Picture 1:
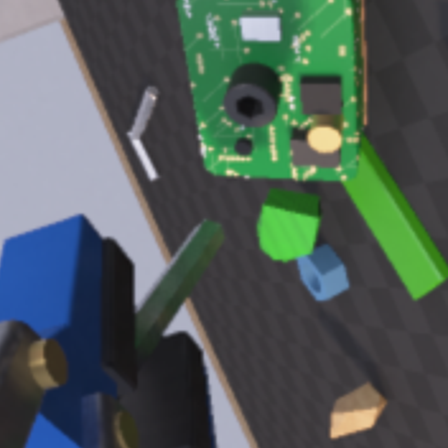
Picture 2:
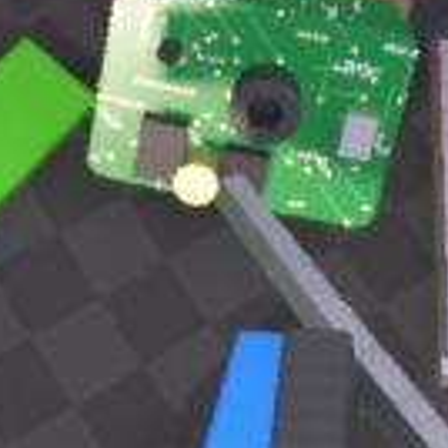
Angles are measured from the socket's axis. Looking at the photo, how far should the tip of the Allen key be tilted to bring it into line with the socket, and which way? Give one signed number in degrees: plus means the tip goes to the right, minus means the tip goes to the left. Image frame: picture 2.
25°
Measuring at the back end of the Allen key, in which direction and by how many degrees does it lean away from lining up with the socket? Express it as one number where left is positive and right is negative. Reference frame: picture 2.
-25°
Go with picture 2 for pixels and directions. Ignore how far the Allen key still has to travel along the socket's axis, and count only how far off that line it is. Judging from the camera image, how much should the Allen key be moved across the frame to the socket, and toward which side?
4 mm toward the right
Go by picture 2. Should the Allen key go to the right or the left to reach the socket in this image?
The right
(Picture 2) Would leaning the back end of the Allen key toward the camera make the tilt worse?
No
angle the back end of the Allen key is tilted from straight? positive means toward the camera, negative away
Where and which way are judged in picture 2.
-4°
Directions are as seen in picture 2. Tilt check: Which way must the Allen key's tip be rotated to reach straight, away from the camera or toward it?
The tip must be rotated 4° away from the camera.
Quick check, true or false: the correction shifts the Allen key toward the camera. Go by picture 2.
False
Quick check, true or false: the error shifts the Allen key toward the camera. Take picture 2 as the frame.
True
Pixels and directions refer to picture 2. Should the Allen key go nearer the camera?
No
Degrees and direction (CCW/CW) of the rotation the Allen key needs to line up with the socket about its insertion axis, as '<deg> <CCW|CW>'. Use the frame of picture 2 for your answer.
15 CW
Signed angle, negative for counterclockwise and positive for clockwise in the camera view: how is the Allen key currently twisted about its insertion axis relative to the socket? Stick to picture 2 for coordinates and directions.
-15°
